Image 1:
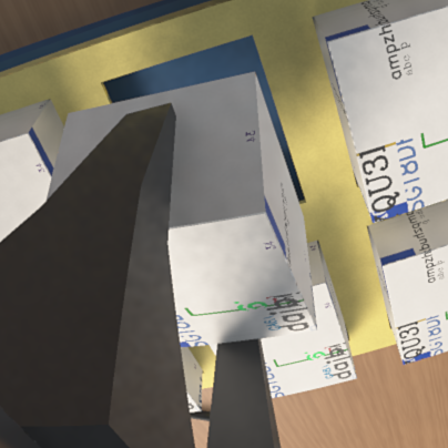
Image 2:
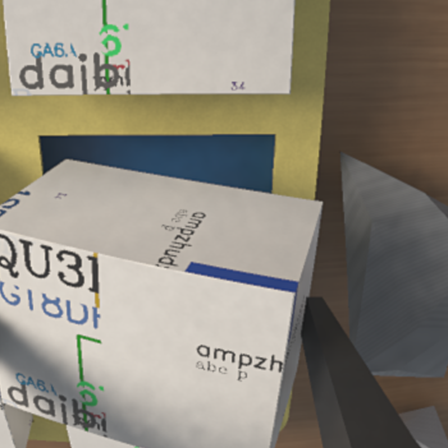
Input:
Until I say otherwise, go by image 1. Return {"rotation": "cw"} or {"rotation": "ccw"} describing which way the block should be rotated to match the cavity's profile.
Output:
{"rotation": "ccw"}
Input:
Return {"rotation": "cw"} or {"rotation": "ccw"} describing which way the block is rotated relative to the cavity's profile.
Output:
{"rotation": "cw"}
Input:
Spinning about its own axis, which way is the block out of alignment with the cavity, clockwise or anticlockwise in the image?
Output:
It's out clockwise.
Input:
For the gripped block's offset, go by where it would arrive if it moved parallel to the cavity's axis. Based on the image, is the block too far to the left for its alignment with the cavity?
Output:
Yes
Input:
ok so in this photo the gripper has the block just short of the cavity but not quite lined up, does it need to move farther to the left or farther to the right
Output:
farther to the right
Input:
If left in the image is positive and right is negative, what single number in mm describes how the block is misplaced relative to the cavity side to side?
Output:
+2.4 mm
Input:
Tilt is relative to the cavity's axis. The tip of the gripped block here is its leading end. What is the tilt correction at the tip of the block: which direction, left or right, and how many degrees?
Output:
Right, 2°
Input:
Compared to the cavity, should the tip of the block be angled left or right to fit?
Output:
Right.
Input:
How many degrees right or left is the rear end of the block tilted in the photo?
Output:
2° right.
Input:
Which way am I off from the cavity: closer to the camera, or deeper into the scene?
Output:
Closer to the camera.
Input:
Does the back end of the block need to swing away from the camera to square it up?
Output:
No
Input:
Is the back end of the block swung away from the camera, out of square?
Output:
Yes
